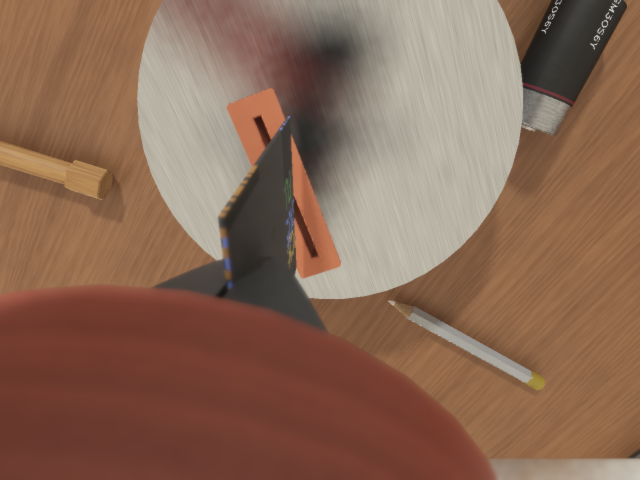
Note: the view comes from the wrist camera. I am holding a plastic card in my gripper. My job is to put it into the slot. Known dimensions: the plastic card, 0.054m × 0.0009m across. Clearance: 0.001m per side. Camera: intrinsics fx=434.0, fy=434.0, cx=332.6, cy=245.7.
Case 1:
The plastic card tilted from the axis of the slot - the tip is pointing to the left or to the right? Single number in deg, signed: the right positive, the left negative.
0
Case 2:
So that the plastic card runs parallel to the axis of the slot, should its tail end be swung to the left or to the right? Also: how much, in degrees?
0°
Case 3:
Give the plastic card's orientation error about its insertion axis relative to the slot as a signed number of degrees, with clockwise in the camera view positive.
20°
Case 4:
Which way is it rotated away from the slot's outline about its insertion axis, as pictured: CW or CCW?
CW
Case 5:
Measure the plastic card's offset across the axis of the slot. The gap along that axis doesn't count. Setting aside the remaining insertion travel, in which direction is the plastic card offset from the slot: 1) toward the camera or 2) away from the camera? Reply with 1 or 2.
1
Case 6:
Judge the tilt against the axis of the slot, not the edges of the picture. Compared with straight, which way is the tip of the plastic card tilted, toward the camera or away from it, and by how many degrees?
Toward the camera, 2°
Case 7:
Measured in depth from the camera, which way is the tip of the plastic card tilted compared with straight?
Toward the camera
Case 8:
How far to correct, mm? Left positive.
2.1 mm
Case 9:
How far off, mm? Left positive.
-2.1 mm
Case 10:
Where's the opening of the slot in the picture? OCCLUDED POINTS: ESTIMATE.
x=287, y=191
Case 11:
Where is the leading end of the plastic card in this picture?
x=292, y=197
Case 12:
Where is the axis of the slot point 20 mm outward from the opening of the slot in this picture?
x=282, y=209
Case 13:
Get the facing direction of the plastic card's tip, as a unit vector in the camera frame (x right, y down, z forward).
[0.02, -0.43, 0.90]
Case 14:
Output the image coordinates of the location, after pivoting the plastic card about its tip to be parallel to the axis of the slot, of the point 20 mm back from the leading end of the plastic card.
x=286, y=216
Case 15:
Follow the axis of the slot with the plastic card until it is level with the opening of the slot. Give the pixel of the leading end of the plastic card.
x=294, y=189
